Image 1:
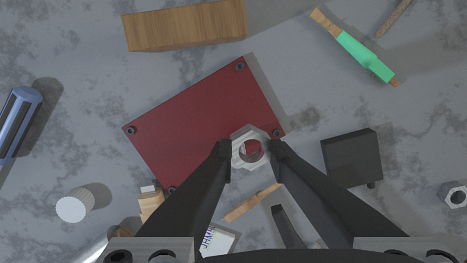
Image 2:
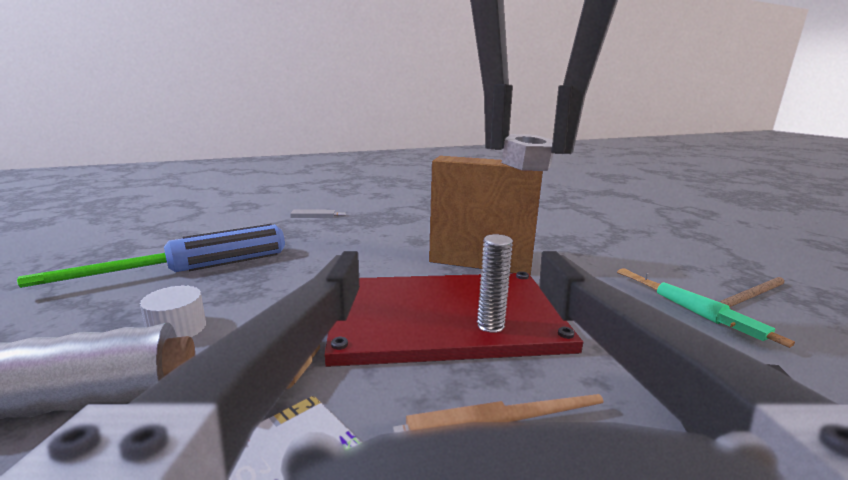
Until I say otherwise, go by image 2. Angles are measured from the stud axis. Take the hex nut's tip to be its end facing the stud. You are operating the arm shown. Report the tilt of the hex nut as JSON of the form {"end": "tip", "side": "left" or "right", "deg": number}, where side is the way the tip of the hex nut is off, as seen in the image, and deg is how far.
{"end": "tip", "side": "left", "deg": 4}
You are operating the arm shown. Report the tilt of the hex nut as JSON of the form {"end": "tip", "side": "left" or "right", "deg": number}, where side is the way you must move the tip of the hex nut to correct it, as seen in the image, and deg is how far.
{"end": "tip", "side": "right", "deg": 4}
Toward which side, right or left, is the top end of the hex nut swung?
right
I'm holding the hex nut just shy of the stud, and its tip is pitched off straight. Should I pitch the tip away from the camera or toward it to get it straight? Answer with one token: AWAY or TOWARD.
TOWARD
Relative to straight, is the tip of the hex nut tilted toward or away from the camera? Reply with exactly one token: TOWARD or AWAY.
AWAY
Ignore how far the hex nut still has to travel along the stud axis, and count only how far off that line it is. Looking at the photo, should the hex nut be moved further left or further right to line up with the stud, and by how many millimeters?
Further left, 8.6 mm
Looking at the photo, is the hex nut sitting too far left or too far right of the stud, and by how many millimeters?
Too far right, 8.6 mm
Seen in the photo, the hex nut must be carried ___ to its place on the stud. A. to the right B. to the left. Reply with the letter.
B
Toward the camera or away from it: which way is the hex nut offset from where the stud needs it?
Away
